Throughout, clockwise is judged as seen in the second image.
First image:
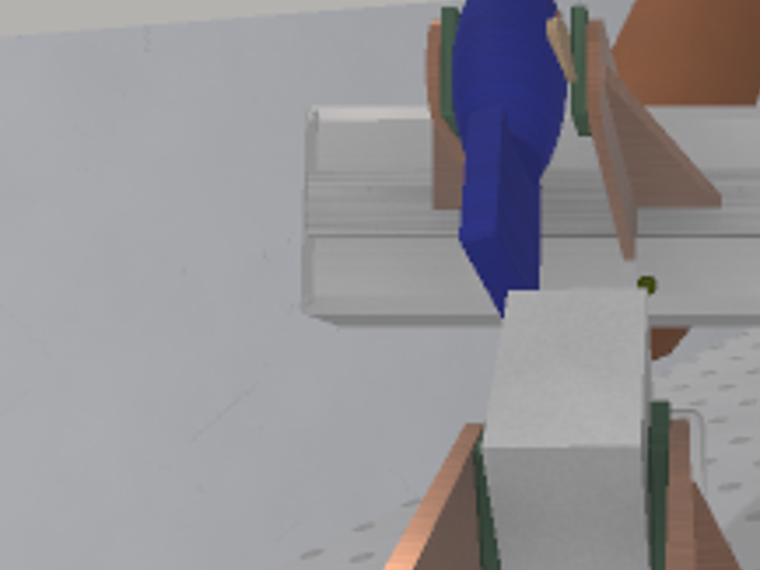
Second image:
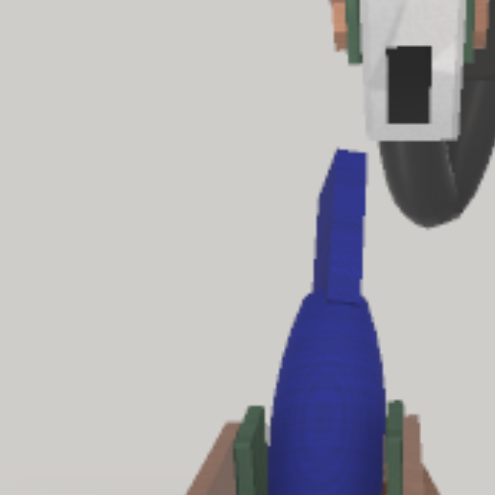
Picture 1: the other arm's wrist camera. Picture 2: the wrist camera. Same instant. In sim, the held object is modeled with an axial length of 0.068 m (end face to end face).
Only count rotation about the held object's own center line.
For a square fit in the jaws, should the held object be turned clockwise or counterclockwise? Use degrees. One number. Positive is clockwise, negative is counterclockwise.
-15

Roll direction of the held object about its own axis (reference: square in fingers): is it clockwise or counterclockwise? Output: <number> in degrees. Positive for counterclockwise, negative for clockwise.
-15

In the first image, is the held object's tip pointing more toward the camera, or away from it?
toward
